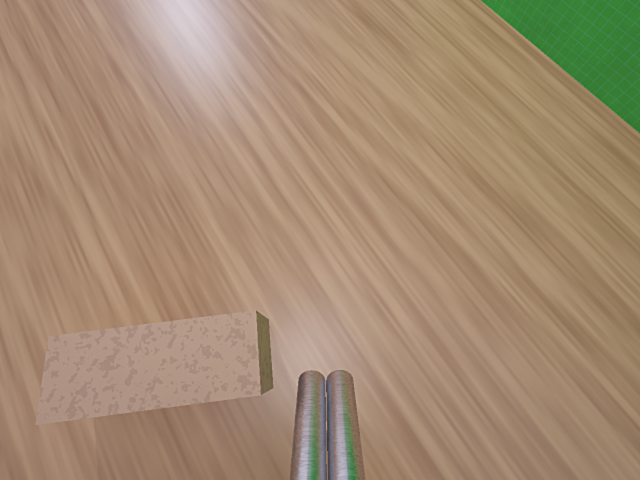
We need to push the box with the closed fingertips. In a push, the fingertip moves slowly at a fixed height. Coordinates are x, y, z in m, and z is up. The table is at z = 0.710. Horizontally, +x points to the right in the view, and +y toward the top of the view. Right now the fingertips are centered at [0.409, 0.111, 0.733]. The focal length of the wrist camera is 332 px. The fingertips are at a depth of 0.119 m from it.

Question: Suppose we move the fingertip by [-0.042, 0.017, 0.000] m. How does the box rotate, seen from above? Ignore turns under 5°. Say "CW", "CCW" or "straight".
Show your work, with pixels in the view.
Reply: The push goes from [325, 382] to [214, 332].
In the view, it goes mostly left.
The center of mass is at [169, 364]. Projected to the push's height, it's at [159, 364].
The push's line passes above the center of mass.
Pushing left, above the center of mass, turns it counterclockwise.
Answer: CCW

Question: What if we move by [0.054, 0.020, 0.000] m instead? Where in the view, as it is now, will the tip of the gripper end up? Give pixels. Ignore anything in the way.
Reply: [468, 324]

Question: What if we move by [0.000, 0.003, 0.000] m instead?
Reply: [325, 373]
